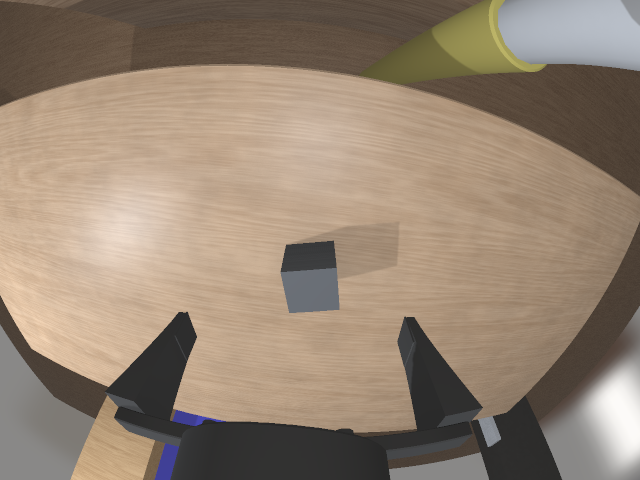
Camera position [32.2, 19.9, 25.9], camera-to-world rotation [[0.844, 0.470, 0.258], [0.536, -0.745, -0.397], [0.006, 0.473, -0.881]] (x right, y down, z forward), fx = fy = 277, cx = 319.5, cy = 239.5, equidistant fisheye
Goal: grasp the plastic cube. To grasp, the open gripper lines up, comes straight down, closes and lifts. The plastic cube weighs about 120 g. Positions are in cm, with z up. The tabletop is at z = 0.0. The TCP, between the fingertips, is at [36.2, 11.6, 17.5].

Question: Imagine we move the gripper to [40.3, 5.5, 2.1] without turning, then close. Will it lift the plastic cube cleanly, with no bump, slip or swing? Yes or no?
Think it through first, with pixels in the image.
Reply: Open fingertips: [263, 270] and [355, 271]
Their height above the table: 2.1 cm
Way in: clear.
The fingers overlap it by 3.1 cm from their tips.
Width at the pads: 5.2 cm
Once gripped, the pads press on it about 5° from head-on.
Weight: about 120 g
Center of mass: [311, 276], 0.3 cm horizontally from the middle of where it's gripped
The pads can hold that.
Answer: Yes
